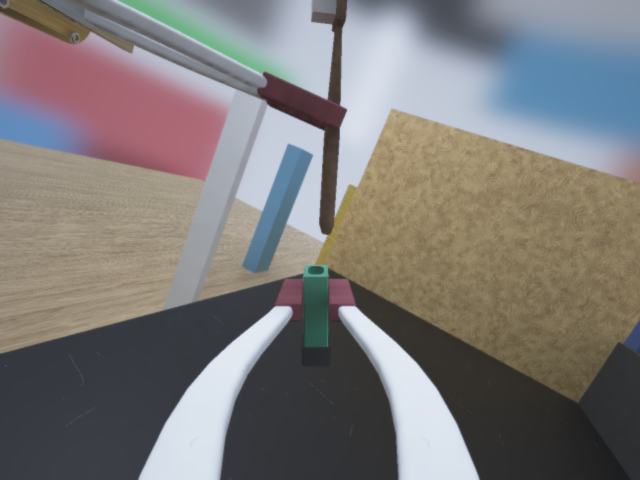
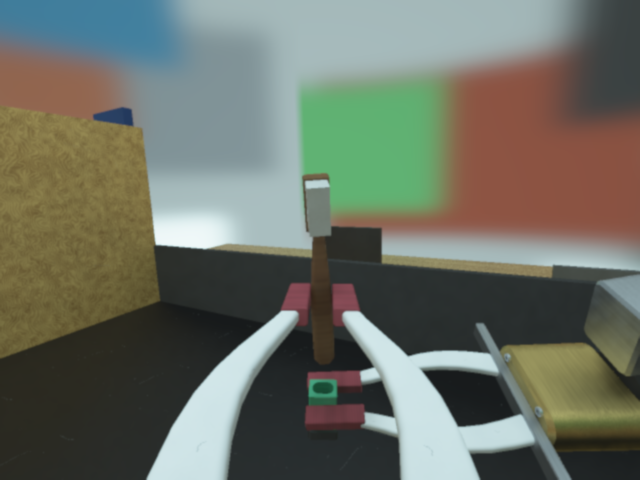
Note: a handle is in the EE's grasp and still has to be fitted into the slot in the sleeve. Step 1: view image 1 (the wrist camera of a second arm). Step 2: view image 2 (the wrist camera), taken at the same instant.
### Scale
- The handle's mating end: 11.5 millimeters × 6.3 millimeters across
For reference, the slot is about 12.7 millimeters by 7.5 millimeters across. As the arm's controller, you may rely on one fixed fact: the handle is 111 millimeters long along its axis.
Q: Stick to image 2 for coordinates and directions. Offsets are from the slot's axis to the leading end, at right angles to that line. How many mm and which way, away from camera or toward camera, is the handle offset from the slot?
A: 5 mm away from the camera.
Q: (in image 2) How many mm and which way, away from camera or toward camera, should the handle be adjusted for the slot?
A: 5 mm toward the camera.
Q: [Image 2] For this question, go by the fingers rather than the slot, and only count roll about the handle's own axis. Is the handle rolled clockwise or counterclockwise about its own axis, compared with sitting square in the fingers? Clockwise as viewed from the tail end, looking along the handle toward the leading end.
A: counterclockwise
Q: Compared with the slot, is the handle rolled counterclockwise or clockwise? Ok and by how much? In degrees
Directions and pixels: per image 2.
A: 7° counterclockwise
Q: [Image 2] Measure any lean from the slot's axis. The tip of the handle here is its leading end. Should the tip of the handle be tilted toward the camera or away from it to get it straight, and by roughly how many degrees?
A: Away from the camera, 3°
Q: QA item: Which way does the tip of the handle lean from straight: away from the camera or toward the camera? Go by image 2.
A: The tip leans 3° toward the camera.
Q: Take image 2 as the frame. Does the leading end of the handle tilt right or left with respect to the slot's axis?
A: right
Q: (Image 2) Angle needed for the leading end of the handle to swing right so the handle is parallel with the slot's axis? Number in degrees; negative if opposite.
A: -2
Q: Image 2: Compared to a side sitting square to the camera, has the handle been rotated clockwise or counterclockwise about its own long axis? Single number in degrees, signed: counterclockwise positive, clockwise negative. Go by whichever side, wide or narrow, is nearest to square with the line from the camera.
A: 4
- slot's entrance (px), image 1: (315, 270)
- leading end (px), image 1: (325, 233)
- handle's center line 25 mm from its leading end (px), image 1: (329, 178)
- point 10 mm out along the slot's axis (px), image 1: (315, 249)
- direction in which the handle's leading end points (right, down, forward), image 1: [-0.06, 0.98, 0.20]
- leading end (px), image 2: (324, 361)
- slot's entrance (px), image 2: (323, 387)
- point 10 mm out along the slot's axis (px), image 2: (323, 377)
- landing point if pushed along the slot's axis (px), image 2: (324, 380)
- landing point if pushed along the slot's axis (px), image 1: (325, 270)
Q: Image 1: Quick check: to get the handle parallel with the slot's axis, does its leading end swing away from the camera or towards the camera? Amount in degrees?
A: 2° away
